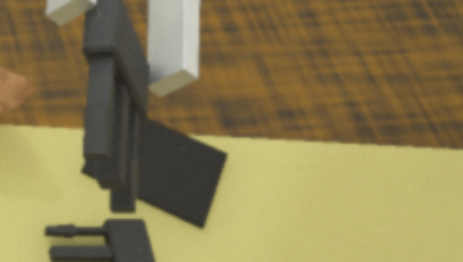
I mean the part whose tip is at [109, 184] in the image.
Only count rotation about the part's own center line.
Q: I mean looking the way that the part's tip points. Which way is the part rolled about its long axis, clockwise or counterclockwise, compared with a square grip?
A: Counterclockwise
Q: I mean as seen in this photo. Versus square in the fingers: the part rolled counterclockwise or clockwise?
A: Clockwise
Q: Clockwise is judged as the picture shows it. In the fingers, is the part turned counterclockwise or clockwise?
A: Clockwise
